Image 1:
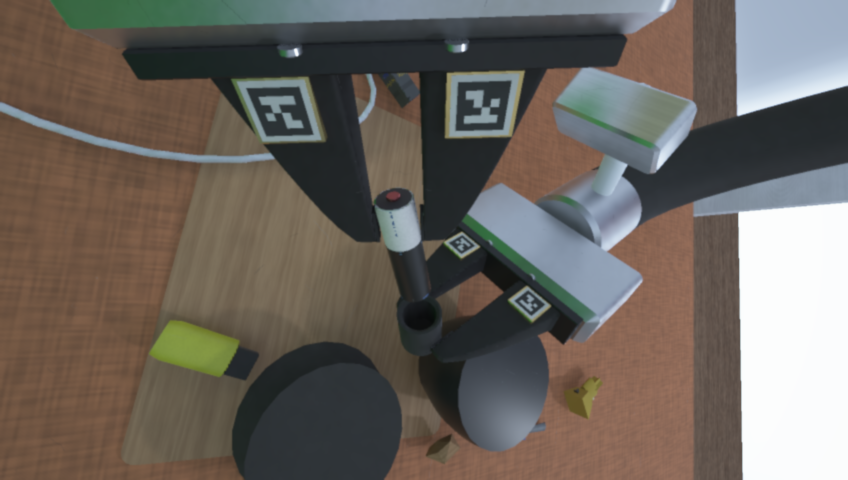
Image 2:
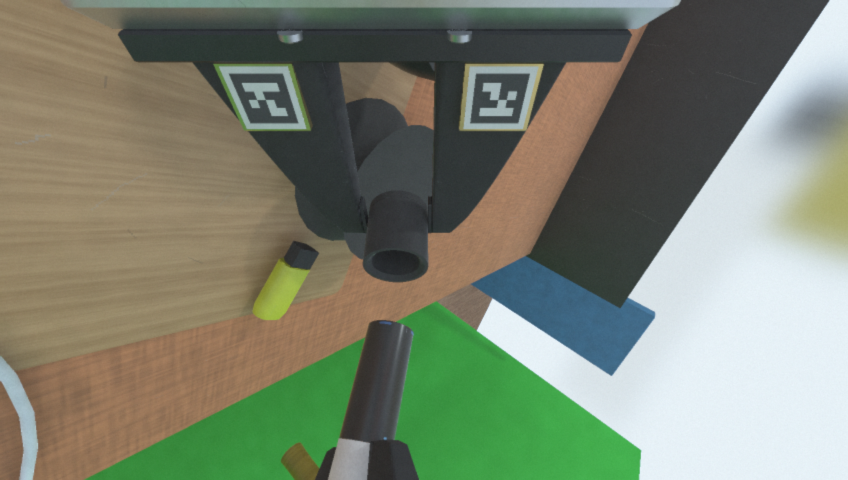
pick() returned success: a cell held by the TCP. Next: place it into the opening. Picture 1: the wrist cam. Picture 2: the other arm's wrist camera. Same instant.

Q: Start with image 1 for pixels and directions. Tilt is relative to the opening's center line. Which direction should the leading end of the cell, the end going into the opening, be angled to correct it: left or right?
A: left
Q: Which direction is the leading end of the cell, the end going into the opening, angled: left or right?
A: right
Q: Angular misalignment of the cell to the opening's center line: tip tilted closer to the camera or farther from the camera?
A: closer
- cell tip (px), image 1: (415, 289)
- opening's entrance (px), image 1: (419, 313)
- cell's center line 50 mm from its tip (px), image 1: (393, 198)
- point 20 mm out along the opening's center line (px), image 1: (417, 290)
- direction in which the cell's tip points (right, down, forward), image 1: [0.13, 0.74, 0.66]
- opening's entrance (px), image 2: (395, 266)
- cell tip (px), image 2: (391, 328)
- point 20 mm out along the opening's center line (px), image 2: (392, 321)
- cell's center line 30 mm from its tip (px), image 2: (367, 439)
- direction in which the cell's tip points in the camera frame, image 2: [0.15, -0.81, 0.57]
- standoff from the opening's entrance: 22 mm
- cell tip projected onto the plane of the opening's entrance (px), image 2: (394, 268)
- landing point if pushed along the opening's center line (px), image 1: (416, 313)
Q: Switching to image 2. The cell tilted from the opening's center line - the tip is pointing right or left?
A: right
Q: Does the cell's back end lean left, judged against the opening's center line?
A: yes
